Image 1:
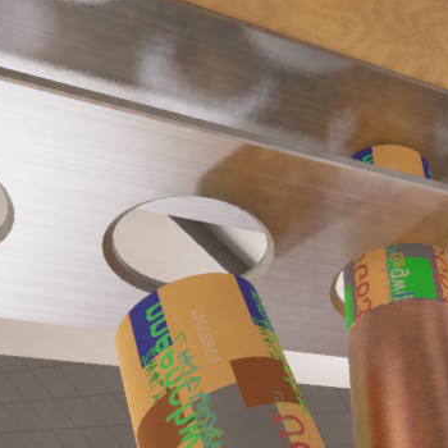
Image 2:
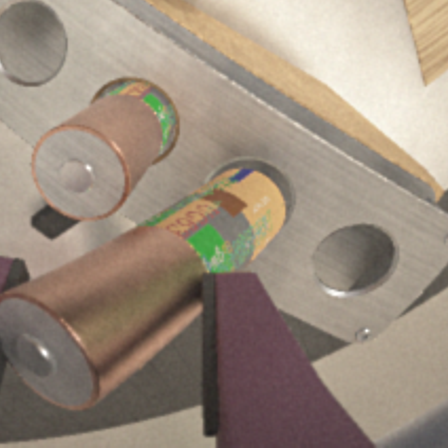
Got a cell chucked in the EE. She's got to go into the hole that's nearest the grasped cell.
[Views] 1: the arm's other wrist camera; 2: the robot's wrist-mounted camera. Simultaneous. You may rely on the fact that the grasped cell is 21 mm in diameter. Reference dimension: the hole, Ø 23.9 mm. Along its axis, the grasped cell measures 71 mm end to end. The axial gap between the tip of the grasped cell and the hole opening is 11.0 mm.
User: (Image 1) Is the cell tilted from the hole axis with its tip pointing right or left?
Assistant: left

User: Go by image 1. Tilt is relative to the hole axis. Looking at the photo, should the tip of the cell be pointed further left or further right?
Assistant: It should be pointed further right.

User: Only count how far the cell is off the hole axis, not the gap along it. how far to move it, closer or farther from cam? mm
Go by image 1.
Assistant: closer, 2.9 mm

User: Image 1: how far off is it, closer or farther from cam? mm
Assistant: farther, 2.9 mm
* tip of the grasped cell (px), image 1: (190, 320)
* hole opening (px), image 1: (191, 251)
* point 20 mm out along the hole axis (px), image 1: (172, 364)
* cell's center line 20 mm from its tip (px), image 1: (228, 435)
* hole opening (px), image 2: (247, 200)
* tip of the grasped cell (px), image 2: (245, 206)
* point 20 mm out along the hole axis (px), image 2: (243, 234)
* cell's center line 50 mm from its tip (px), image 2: (124, 300)
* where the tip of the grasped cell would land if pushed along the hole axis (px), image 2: (247, 189)
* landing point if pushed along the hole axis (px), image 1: (198, 263)

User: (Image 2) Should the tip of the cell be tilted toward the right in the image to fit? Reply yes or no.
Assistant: no

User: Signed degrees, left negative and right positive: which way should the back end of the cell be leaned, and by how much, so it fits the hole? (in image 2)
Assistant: +21°
